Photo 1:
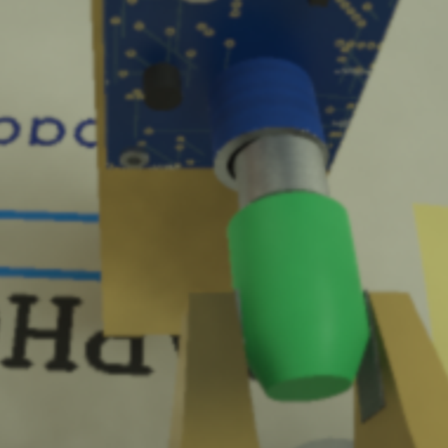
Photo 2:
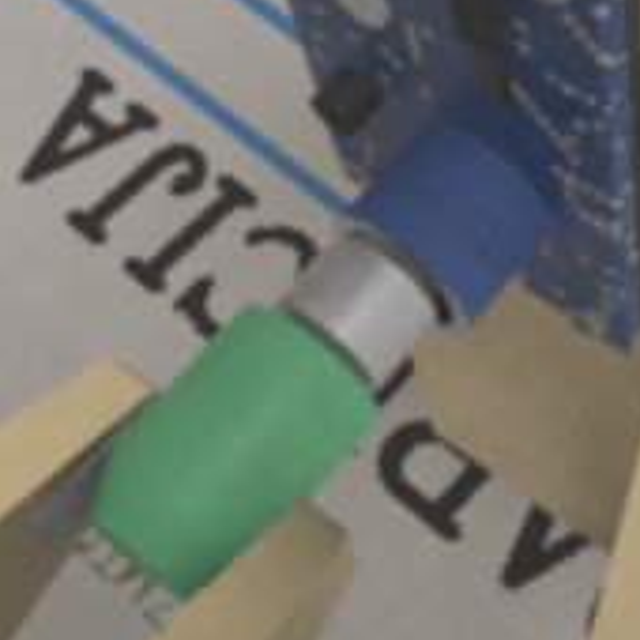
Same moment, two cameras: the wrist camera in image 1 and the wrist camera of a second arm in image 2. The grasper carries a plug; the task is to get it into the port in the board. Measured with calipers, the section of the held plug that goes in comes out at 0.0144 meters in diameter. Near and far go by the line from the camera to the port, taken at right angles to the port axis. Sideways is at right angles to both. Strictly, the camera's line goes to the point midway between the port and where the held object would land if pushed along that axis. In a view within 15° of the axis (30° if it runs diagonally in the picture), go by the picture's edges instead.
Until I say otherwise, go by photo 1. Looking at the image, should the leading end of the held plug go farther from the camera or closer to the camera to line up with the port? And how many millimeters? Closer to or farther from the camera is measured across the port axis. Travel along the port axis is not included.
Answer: farther, 3.0 mm
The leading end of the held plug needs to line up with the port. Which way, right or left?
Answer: left
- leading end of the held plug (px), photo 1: (276, 152)
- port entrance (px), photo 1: (271, 162)
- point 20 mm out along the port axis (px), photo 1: (287, 270)
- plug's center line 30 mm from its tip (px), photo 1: (301, 323)
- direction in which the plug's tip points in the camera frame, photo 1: [0.00, -0.91, 0.41]
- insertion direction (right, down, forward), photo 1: [0.00, -0.91, 0.41]
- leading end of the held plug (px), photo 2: (397, 266)
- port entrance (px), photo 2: (400, 278)
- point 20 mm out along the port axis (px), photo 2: (277, 416)
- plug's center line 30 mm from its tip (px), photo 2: (204, 482)
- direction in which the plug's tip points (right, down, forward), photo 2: [0.57, -0.68, 0.46]
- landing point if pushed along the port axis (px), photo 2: (398, 265)
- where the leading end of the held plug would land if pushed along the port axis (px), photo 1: (276, 151)
